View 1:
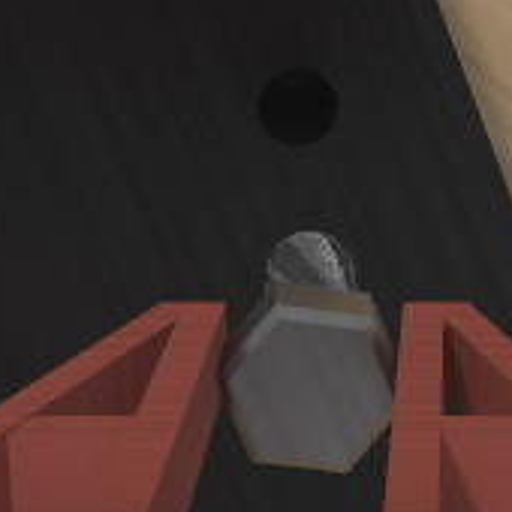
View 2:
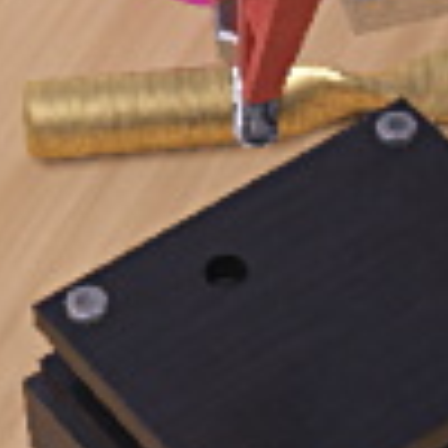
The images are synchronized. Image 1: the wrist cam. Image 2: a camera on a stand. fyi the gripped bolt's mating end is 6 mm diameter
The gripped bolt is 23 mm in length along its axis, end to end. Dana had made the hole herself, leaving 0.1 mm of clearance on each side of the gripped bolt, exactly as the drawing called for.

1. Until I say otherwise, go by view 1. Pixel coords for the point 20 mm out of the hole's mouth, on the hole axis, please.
(308, 174)
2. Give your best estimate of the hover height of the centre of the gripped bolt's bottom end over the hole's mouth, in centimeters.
2.67 cm
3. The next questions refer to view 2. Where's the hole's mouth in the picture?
(226, 271)
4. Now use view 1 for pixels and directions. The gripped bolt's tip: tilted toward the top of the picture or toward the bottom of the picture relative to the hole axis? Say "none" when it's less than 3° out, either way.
none
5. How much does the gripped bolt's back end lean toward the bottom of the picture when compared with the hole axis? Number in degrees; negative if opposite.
-1
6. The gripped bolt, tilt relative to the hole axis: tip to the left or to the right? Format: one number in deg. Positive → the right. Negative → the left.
2
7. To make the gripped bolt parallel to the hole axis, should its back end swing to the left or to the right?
right
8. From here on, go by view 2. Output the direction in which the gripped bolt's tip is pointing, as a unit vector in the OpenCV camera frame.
[0.02, 0.63, 0.77]
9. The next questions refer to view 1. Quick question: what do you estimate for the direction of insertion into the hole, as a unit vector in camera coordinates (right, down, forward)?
[-0.12, -0.28, 0.95]
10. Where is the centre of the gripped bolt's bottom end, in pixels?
(310, 271)
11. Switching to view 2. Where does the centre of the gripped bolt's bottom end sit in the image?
(256, 132)
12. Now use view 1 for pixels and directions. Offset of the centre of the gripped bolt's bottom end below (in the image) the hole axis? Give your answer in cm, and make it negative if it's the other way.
0.48
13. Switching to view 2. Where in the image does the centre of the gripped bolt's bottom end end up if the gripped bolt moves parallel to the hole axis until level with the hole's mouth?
(260, 264)
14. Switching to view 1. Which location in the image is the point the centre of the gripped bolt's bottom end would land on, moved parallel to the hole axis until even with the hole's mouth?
(296, 166)
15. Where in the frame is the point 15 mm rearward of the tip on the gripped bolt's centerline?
(311, 347)
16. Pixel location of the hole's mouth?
(297, 107)
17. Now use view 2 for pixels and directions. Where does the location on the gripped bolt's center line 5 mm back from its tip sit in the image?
(255, 106)
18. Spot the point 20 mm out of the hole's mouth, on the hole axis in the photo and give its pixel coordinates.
(221, 173)
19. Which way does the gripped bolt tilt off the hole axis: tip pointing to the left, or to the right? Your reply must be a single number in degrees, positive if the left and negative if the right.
0
